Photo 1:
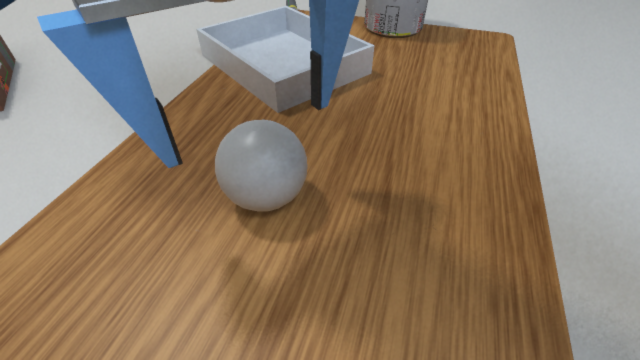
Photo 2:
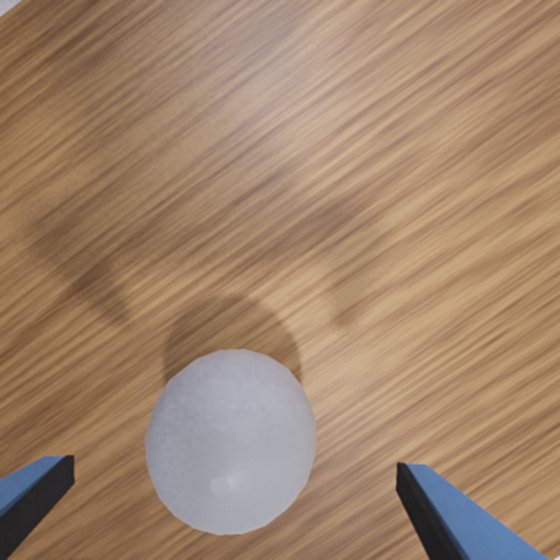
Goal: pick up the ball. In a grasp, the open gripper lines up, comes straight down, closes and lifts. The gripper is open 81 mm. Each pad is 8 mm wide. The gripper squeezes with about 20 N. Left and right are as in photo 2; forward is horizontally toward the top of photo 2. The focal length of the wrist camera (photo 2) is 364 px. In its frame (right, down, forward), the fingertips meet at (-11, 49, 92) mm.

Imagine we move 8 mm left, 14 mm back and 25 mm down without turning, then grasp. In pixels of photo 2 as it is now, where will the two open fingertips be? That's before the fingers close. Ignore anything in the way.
(96, 466) and (347, 471)

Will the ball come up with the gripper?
Yes.
